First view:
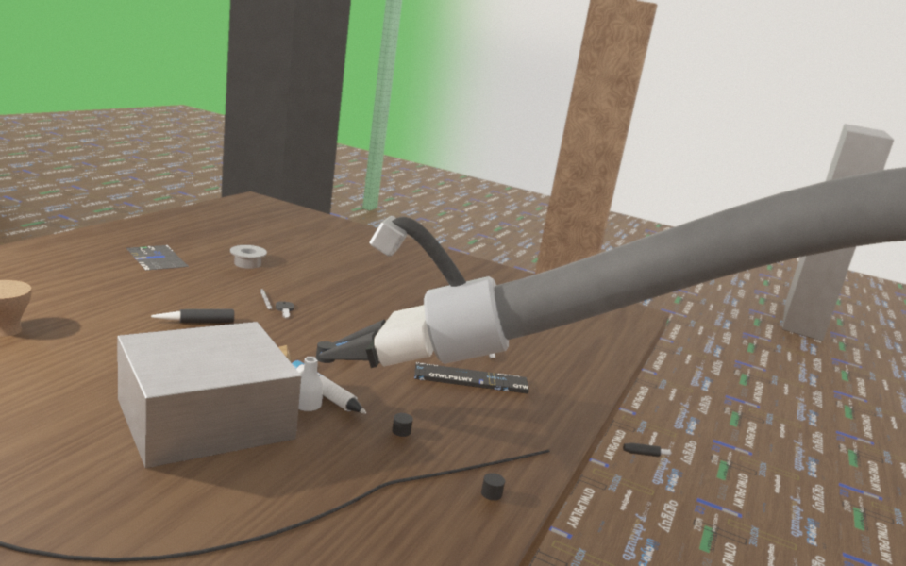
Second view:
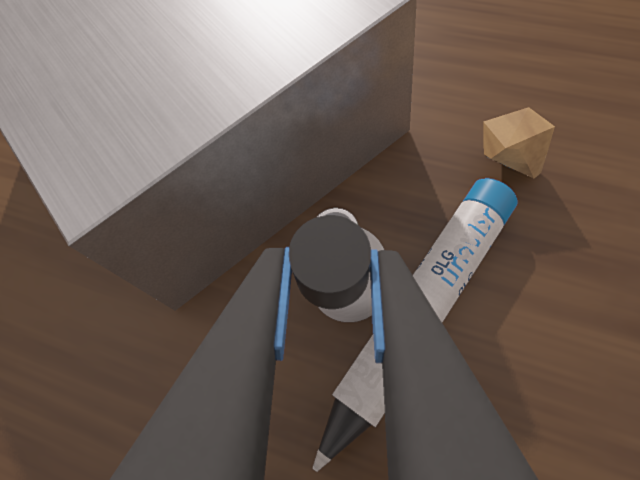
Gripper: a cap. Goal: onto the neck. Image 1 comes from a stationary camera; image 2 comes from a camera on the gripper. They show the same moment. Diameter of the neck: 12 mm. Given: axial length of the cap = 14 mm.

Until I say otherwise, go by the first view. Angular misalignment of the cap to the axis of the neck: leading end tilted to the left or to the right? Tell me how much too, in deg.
left, 1°
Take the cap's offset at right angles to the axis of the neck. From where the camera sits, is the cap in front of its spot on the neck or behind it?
in front
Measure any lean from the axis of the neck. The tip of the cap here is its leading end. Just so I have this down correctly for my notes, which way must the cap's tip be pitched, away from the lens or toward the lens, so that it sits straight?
Away
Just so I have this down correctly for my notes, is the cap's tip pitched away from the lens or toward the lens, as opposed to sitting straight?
Toward
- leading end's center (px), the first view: (325, 359)
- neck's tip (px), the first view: (311, 359)
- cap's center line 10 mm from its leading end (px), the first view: (326, 349)
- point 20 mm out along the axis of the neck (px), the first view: (313, 339)
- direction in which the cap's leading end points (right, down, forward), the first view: [-0.16, 0.95, 0.27]
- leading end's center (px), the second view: (332, 273)
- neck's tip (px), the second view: (334, 229)
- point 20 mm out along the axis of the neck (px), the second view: (324, 192)
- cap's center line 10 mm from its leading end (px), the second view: (330, 259)
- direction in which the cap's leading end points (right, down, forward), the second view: [0.06, 0.38, 0.92]
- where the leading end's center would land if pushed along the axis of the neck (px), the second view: (333, 277)
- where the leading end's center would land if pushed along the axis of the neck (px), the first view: (325, 362)
